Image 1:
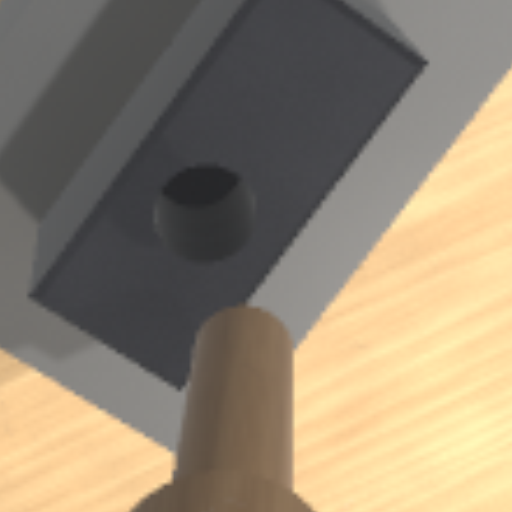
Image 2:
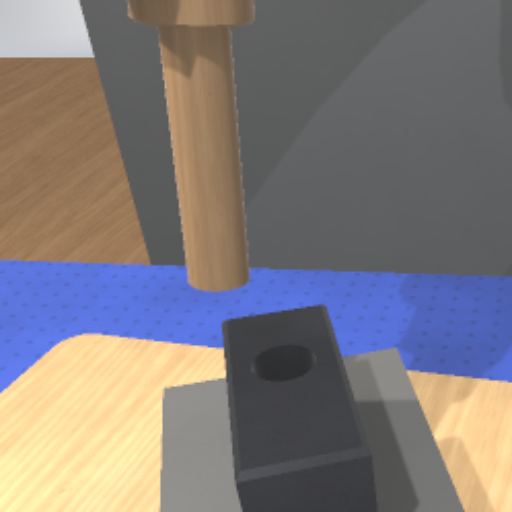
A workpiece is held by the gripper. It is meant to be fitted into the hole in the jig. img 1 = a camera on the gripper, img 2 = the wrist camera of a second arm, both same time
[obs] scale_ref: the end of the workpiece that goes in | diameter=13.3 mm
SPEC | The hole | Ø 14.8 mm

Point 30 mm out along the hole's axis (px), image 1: (219, 292)

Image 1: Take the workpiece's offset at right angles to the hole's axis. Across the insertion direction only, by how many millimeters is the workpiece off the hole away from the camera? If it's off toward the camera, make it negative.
+13 mm

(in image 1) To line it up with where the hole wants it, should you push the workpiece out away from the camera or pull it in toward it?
Pull in
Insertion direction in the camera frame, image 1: [-0.11, -0.26, 0.96]
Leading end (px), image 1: (244, 352)
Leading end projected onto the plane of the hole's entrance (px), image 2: (235, 351)
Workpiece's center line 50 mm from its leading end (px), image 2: (195, 38)
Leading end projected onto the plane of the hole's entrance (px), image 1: (233, 296)
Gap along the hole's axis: 2.0 cm

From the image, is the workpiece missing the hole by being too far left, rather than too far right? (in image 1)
No

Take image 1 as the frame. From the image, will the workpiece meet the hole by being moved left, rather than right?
Yes

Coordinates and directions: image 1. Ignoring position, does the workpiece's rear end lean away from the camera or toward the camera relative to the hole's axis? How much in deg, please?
Toward, 1 degree
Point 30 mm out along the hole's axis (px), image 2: (263, 245)
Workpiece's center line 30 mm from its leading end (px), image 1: (234, 459)
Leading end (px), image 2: (219, 279)
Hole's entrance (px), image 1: (205, 214)
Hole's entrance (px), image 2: (283, 362)

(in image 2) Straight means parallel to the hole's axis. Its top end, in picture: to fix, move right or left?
left

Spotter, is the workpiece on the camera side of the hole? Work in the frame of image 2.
No
